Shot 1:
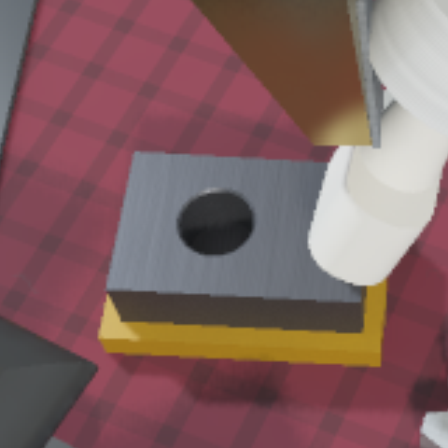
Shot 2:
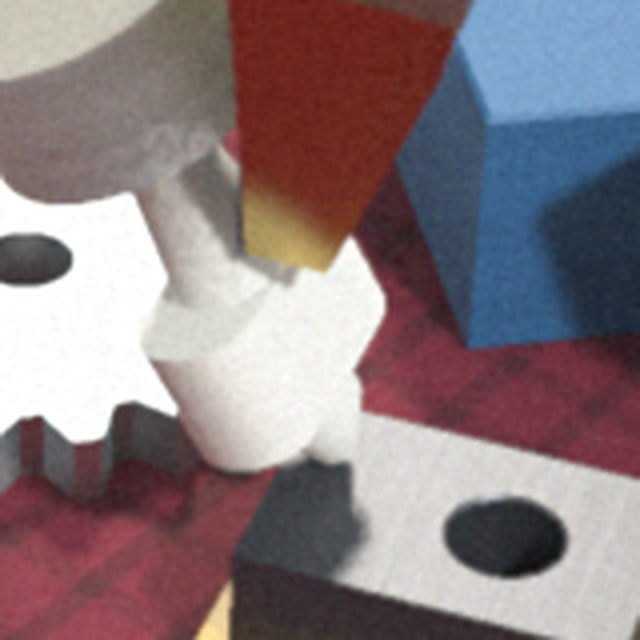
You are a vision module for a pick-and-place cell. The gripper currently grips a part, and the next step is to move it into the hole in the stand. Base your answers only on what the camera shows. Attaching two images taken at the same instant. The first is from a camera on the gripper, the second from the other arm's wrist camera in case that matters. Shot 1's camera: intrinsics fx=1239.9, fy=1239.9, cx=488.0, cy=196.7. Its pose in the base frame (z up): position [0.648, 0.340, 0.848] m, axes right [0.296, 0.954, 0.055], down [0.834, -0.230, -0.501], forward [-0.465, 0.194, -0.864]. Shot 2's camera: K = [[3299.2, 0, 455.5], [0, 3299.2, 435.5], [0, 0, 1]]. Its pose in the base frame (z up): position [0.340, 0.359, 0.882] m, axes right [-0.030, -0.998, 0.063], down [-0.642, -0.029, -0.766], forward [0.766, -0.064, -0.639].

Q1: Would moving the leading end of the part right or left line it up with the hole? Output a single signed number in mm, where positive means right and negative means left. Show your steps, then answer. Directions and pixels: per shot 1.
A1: Lower end at (333, 253), hole at (216, 221)
Gap along the axis ≈ 1.0 mm
Pushed straight in, it lands at (333, 256)
Its miss has a component of 107.9 px right
Scale that way ≈ 7.09 px/mm
Offset = 107.9 / 7.09 = 15.2 mm
Answer: -15.2
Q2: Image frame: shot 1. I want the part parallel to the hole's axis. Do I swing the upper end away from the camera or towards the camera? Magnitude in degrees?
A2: Towards, 3°
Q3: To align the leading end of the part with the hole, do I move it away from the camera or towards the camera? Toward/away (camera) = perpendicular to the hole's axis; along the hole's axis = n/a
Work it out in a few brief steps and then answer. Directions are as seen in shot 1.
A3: Shot 1: lower end at (333, 253), hole at (216, 221)
Shot 2: lower end at (337, 448), hole at (505, 536)
Let g be the gap along the axis, d the offset away from shot 1's camera, and s the offset to the right in shot 1
s ≈ 15.2 mm
In shot 1 it looks -8.7 mm out along the axis: 0.5 g + 0.86 d - 0.07 s = -8.7
In shot 2 it looks 6.3 mm out along the axis: 0.75 g - 0.66 d - 0.04 s = 6.3
Solving: g = 0.9 mm, d = -9.4 mm
Answer: Away
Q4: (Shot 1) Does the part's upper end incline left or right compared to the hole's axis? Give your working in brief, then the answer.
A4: Lower end at (333, 253)
30 mm back along its center line: (422, 123)
If it were straight, that would be at (320, 138)
The difference has a component of 105.8 px right
At about 8.12 px/mm, that's 105.8 / 8.12 = 13.0 mm
Its upper end leans asin(13.0 / 30) = 26° that way, so its lower end points left
Answer: Right
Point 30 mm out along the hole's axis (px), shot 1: (183, 103)
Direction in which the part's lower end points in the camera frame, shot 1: [-0.46, 0.57, 0.68]
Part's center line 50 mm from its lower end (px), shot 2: (88, 23)
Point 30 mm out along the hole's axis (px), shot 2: (532, 263)
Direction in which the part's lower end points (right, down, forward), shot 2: [0.38, 0.69, 0.62]
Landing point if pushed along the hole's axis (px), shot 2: (337, 457)
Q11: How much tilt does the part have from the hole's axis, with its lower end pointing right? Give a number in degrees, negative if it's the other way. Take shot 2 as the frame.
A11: 26
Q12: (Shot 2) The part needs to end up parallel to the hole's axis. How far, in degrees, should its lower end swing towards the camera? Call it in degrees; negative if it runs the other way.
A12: 4
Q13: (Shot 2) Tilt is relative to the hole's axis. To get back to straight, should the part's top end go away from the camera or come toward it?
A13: Away
